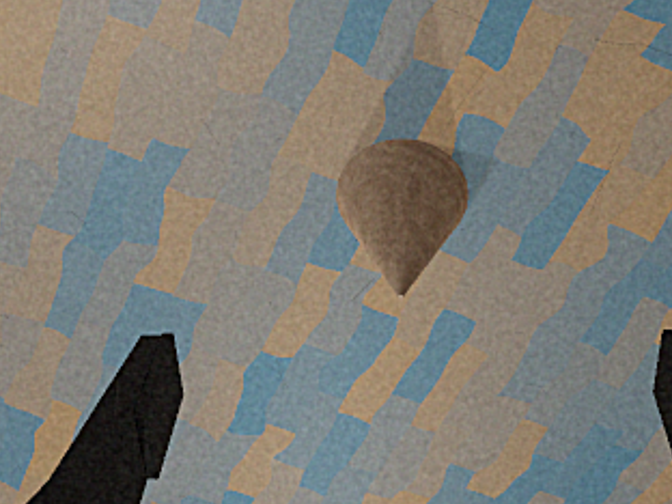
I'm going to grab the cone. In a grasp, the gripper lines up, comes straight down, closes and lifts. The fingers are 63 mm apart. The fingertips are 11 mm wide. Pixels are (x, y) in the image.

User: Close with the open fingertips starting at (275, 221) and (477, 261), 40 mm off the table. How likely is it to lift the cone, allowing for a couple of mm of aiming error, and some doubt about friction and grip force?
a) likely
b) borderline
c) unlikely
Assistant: b
